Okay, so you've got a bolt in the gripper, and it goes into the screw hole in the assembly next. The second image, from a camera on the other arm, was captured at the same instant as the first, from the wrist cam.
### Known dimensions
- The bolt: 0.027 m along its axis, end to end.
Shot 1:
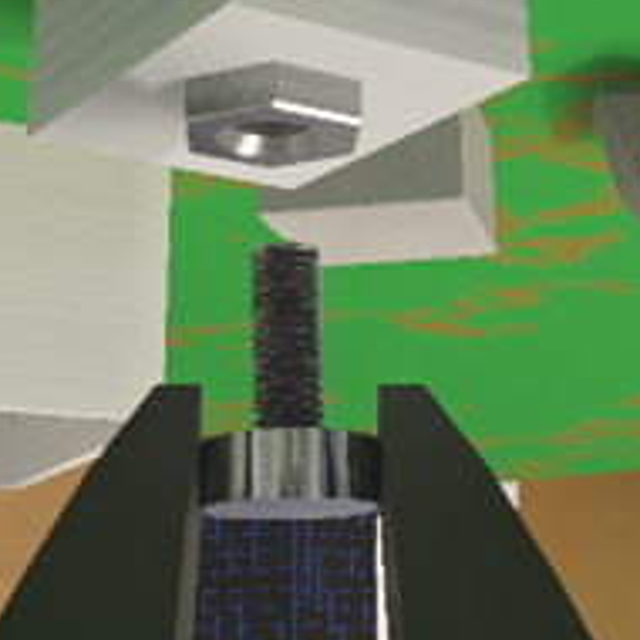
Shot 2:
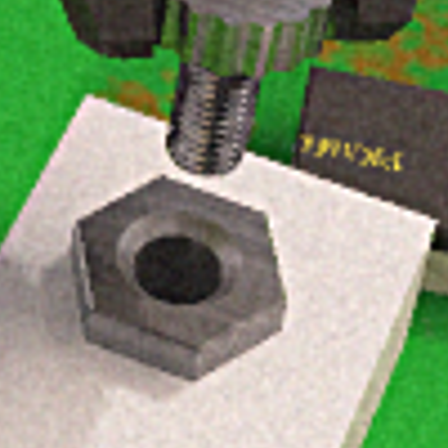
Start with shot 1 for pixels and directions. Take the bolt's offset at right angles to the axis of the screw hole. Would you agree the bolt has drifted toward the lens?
Yes
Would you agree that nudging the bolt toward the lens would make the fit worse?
Yes
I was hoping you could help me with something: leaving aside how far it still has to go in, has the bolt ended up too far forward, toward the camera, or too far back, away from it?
forward
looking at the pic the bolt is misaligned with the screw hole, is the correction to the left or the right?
to the left
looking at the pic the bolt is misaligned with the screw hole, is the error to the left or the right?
to the right
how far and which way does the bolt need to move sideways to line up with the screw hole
1.5 mm left
